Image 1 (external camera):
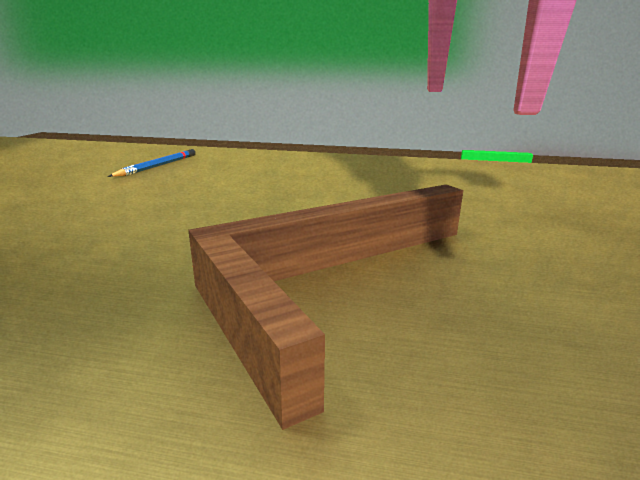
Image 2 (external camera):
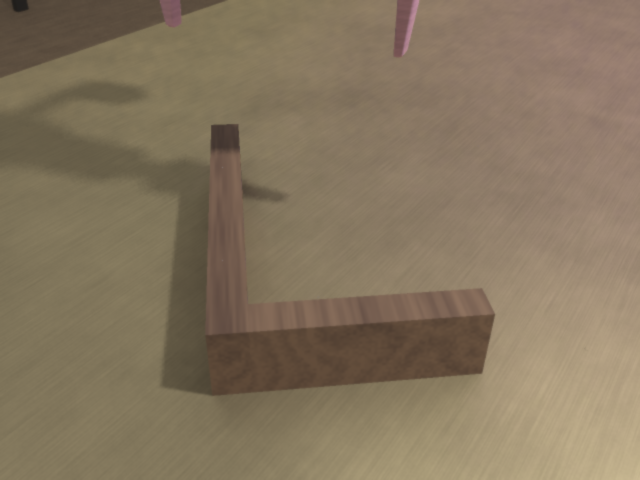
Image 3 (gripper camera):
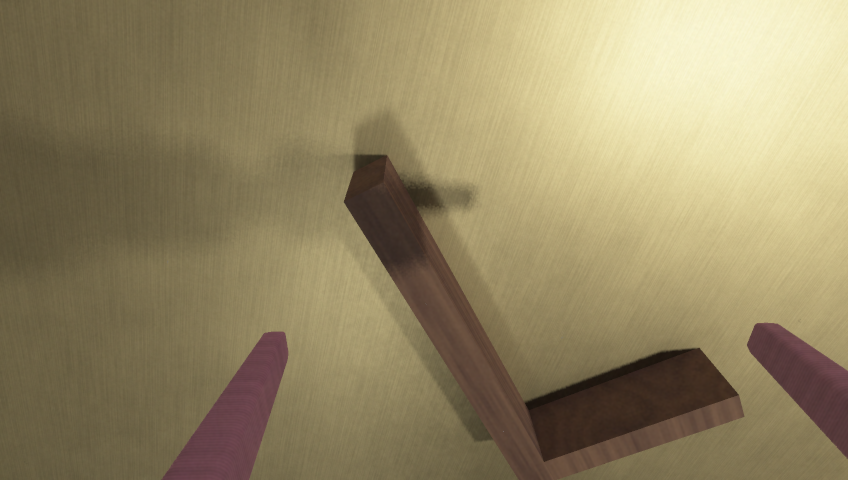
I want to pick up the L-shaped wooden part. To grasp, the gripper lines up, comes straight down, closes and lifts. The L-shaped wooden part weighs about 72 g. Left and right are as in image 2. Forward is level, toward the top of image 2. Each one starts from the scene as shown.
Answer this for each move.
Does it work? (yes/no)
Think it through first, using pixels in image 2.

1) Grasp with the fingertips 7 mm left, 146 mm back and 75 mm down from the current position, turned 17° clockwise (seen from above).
Open fingertips: (141, 320) and (377, 460)
Their height above the table: 13 mm
Way in: clear.
The fingers overlap it by 18 mm from their tips.
They only catch its edge, so the first finger pushes it aside.
Answer: no

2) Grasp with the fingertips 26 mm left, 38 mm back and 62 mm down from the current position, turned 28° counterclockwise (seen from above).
Open fingertips: (106, 200) and (338, 185)
Their height above the table: 26 mm
Way in: clear.
The fingers overlap it by 5 mm from their tips.
Width at the pads: 14 mm
Once gripped, the pads press on it head-on.
Weight: about 72 g
Center of mass: (270, 265), 48 mm horizontally from the middle of where it's gripped
The pads can hold that.
Answer: yes

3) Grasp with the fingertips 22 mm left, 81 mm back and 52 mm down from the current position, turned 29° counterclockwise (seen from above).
Open fingertips: (86, 237) and (352, 216)
Their height above the table: 36 mm
Way in: clear.
Between the pads: nothing. They close 5 mm short of it.
Answer: no

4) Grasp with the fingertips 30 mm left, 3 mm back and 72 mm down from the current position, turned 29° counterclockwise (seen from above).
Open fingertips: (120, 182) and (329, 168)
Their height above the table: 16 mm
Way in: clear.
The fingers overlap it by 15 mm from their tips.
Width at the pads: 14 mm
Once gripped, the pads press on it head-on.
Weight: about 72 g
Center of mass: (270, 265), 82 mm horizontally from the middle of where it's gripped
The pads can hold that.
Answer: yes

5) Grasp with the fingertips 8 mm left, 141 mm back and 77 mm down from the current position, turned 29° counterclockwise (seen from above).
Open fingertips: (88, 392) and (392, 358)
Their height above the table: 11 mm
Way in: a finger hits the L-shaped wooden part at (394, 314).
Answer: no
